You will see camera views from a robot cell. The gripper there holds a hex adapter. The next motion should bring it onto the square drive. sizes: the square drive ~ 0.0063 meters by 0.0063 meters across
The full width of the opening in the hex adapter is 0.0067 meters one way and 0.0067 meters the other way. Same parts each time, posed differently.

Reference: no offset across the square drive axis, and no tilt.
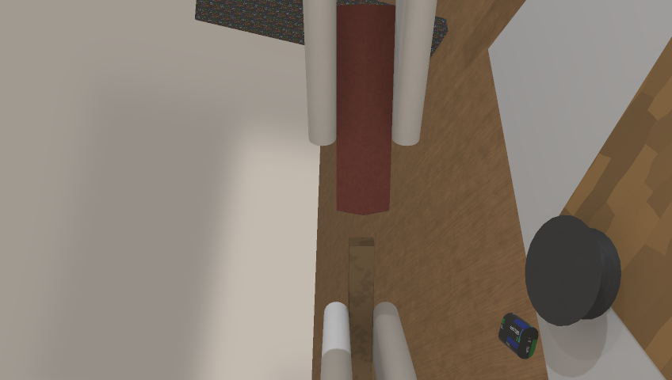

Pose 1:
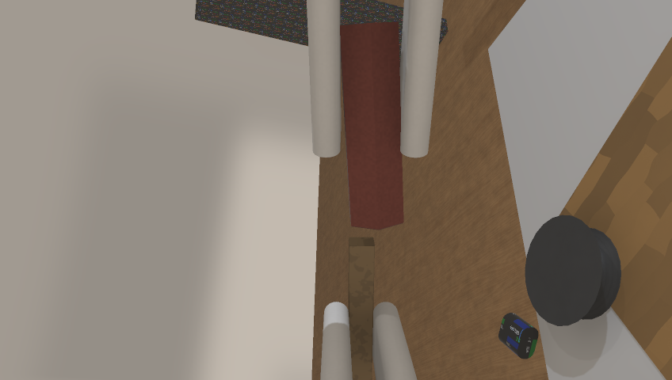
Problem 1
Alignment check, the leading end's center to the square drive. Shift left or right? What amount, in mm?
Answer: left, 4 mm

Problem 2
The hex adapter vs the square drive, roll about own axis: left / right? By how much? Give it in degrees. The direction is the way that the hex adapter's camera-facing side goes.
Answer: right, 0.9°

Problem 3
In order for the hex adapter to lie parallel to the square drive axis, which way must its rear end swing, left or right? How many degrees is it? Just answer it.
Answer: right, 3.5°

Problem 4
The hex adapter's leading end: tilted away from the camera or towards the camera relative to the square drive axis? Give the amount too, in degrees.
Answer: away, 0.5°
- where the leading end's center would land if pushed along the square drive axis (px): [375, 241]
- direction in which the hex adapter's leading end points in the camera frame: [0.06, 0.96, 0.28]

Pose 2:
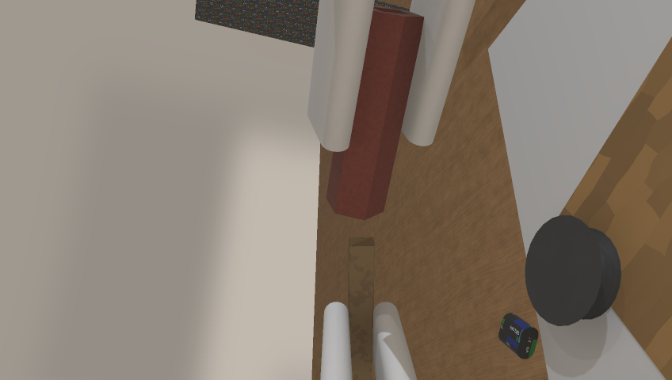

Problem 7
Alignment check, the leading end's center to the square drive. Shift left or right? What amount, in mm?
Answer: right, 2 mm

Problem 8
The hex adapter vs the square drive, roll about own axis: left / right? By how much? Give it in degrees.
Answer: right, 18.4°

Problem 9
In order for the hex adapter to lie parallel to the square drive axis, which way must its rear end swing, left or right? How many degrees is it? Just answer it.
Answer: left, 8.8°

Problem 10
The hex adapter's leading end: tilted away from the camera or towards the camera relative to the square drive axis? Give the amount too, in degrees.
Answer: away, 9.5°
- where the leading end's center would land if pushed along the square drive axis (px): [354, 240]
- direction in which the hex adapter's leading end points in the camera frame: [-0.15, 0.89, 0.43]

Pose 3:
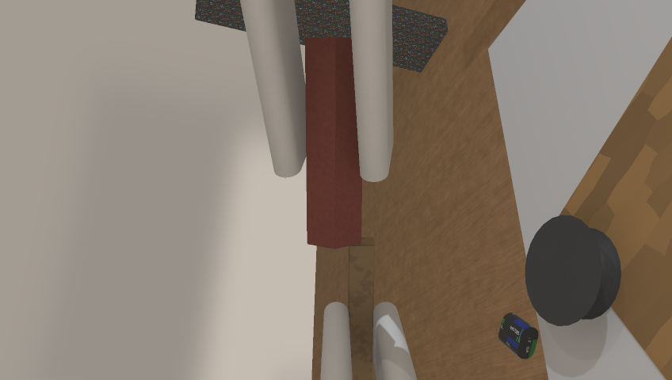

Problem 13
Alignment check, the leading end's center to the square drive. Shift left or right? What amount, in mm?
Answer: right, 7 mm

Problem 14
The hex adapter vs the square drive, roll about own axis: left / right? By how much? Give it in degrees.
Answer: right, 3.0°

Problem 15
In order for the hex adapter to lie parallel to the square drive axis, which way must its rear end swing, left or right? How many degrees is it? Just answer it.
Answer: left, 0.1°

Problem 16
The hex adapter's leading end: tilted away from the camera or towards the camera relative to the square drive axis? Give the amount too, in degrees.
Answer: towards, 2.7°
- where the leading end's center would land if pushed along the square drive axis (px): [333, 248]
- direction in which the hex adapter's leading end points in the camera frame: [0.00, 0.97, 0.23]

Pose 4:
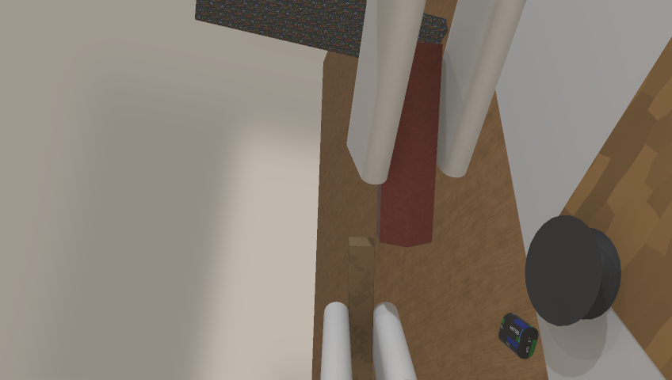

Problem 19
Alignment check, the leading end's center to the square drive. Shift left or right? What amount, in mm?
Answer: left, 10 mm

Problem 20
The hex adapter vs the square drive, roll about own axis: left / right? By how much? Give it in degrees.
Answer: right, 1.6°

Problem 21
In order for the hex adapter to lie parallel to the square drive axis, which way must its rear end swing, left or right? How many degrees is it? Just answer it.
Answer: left, 0.4°

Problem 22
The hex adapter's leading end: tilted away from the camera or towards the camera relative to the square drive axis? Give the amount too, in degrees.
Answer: towards, 3.7°
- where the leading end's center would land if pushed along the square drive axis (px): [403, 243]
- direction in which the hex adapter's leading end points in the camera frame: [-0.01, 0.98, 0.21]

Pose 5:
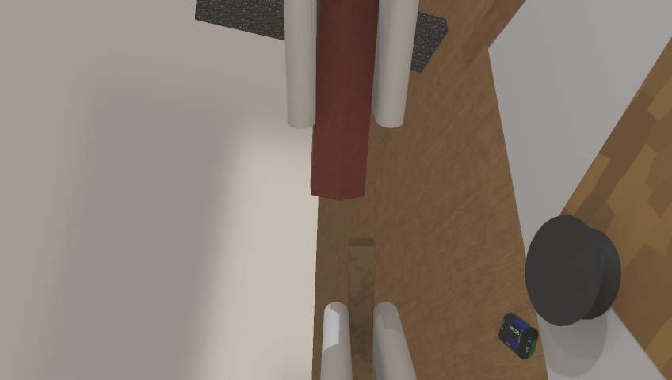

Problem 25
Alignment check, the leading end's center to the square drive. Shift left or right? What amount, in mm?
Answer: right, 6 mm

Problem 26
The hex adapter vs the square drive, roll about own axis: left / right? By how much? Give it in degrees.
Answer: right, 4.7°

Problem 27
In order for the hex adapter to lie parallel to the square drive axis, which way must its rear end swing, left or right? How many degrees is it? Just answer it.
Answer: left, 3.4°

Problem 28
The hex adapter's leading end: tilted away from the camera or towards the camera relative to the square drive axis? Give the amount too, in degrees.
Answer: away, 0.8°
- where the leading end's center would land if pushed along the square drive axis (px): [336, 240]
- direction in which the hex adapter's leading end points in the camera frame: [-0.06, 0.96, 0.29]

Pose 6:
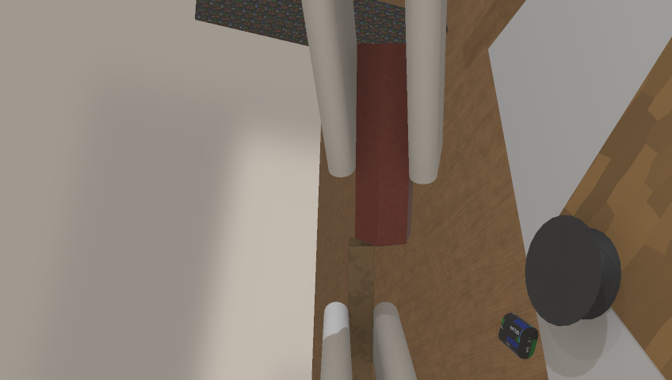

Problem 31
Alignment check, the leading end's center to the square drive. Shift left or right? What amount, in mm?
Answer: left, 5 mm

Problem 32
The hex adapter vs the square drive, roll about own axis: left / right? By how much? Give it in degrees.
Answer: left, 16.2°

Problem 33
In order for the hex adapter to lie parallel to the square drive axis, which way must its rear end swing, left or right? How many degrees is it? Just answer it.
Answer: 0.0°

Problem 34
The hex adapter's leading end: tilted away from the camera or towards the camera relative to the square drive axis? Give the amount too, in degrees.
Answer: 0.0°
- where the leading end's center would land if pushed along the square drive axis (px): [383, 241]
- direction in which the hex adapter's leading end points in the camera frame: [0.00, 0.96, 0.27]

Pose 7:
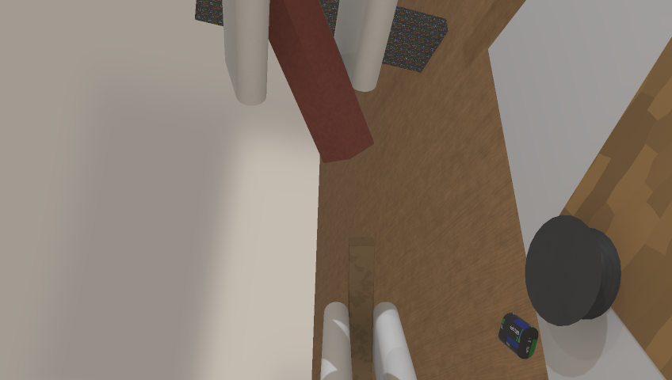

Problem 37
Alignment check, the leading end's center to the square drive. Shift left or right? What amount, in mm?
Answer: right, 4 mm

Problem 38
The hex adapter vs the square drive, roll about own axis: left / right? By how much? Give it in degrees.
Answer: right, 0.3°

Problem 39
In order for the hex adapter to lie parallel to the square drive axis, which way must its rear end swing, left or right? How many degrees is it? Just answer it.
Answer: right, 21.4°

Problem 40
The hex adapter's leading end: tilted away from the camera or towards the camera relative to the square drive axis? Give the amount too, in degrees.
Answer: away, 10.6°
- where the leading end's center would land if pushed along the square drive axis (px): [347, 240]
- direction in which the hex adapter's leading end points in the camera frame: [0.37, 0.84, 0.40]
